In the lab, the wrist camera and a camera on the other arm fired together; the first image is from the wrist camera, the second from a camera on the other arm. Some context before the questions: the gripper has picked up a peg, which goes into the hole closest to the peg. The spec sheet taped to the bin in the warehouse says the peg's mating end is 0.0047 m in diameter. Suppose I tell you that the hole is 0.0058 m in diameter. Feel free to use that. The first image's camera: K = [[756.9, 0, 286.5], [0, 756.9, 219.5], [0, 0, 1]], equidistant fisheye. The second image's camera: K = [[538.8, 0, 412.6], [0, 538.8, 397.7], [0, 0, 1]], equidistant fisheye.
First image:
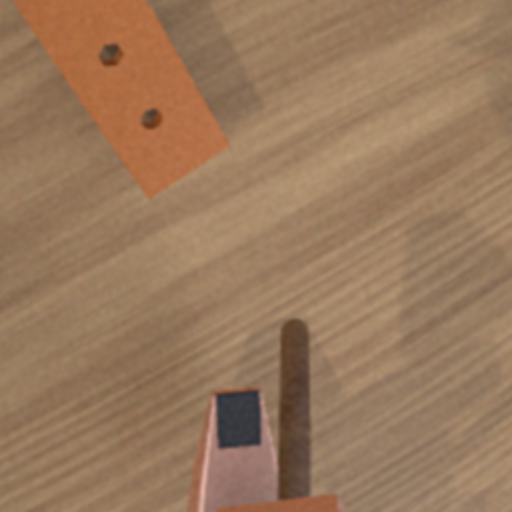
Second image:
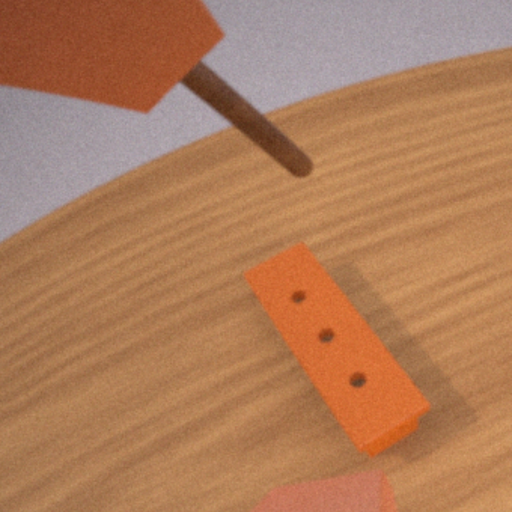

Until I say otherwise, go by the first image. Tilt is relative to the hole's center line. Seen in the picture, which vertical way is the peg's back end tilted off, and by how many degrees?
Down, 9°

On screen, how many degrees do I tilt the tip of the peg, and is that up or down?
9°, down

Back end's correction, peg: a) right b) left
a
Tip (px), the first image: (294, 321)
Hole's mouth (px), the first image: (151, 119)
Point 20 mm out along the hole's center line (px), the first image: (176, 153)
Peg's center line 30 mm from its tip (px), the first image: (294, 485)
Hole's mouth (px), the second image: (357, 379)
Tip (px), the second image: (307, 172)
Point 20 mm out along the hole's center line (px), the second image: (349, 346)
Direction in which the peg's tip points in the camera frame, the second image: [0.42, 0.20, 0.89]
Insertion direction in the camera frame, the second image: [0.03, 0.45, 0.89]
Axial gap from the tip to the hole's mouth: 83 mm
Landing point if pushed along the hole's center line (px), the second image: (356, 379)
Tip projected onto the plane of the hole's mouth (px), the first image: (150, 119)
